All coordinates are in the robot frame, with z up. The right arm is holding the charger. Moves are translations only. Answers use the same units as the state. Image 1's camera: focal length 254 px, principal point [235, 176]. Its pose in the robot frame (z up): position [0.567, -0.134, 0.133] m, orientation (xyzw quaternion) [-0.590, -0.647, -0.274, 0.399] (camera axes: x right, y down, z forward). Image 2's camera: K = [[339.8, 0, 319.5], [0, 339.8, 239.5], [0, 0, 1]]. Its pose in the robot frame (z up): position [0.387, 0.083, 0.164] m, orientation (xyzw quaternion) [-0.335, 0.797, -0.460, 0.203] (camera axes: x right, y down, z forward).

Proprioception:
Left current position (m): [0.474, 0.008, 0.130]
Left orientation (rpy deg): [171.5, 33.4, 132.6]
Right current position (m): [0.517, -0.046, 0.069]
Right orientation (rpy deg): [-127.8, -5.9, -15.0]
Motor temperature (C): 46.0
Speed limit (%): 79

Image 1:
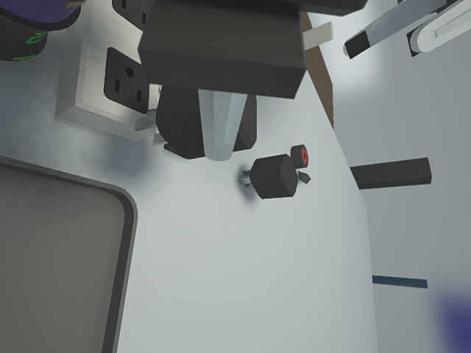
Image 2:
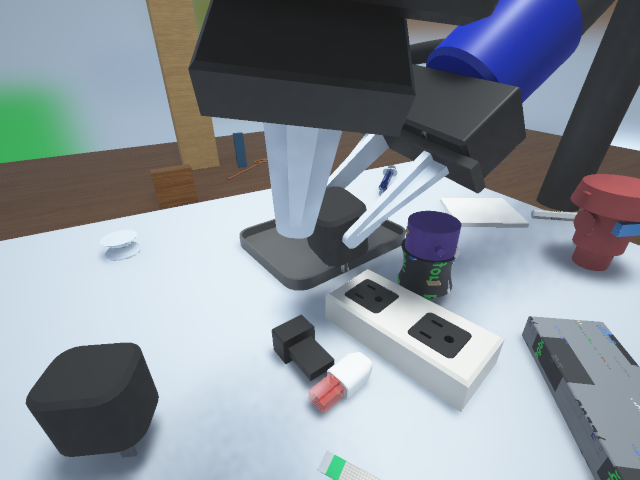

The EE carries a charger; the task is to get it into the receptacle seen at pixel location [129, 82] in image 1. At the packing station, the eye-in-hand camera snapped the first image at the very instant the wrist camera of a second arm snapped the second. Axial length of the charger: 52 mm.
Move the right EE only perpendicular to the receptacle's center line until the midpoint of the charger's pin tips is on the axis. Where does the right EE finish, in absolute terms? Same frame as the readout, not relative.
[0.492, -0.049, 0.069]
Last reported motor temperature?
46.0 C
